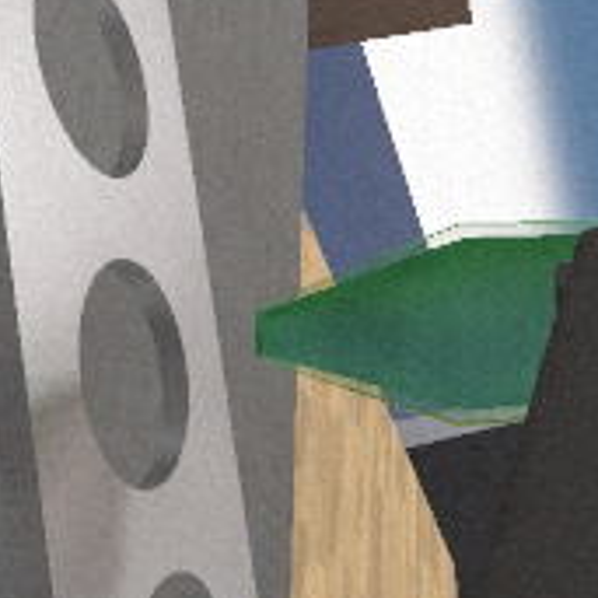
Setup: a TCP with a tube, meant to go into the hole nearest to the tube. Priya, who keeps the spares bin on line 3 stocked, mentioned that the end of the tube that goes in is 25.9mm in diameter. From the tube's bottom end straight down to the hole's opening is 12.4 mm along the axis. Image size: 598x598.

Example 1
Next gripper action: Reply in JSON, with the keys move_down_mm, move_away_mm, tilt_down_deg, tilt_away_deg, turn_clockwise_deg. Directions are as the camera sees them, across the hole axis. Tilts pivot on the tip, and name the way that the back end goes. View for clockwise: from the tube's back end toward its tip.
{"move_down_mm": 1.5, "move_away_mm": -3.6, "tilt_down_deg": -10, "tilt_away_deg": -7, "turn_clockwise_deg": 0}
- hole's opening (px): (139, 371)
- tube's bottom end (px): (259, 333)
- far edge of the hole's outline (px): (186, 361)
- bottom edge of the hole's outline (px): (157, 487)
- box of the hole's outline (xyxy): [78, 258, 189, 490]
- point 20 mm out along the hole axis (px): (319, 333)
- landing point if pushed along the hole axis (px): (151, 356)
